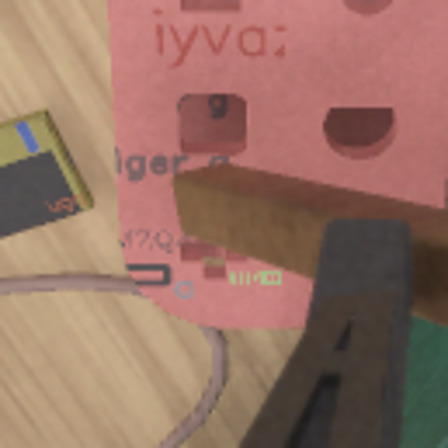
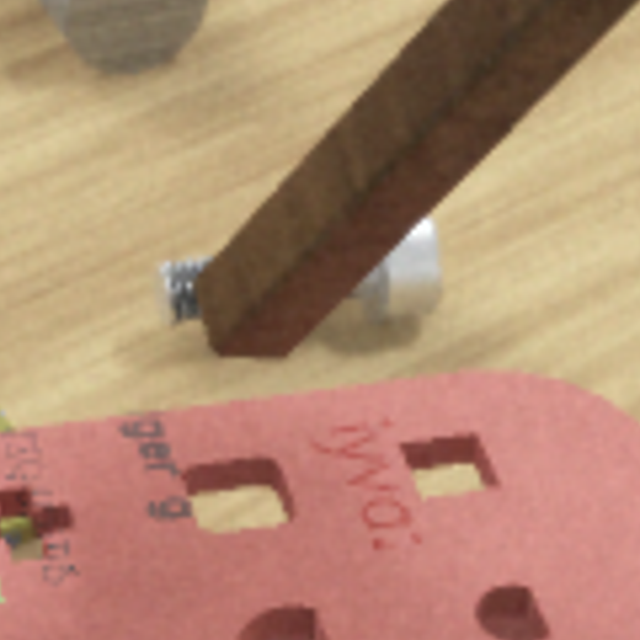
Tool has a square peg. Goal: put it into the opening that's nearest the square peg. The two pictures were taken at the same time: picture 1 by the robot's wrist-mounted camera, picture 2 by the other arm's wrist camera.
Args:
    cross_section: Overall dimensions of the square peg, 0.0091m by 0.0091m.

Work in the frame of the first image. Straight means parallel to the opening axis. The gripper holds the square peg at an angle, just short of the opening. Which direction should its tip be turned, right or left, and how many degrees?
Right, 20 degrees

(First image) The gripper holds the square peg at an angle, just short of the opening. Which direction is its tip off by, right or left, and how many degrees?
Left, 20 degrees

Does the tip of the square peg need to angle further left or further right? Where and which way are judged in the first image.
Further right

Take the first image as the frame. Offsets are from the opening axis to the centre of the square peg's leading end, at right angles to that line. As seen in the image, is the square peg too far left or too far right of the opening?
Too far left

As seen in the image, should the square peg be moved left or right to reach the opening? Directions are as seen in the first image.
Right

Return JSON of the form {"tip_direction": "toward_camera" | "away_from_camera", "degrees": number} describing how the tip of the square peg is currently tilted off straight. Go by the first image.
{"tip_direction": "away_from_camera", "degrees": 23}

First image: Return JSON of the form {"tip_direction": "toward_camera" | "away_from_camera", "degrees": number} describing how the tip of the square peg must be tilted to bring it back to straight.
{"tip_direction": "toward_camera", "degrees": 23}

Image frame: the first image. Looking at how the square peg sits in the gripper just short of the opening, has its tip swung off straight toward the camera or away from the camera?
Its tip has swung 23° away from the camera.

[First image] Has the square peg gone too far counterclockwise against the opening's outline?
Yes

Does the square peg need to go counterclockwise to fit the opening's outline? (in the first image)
No
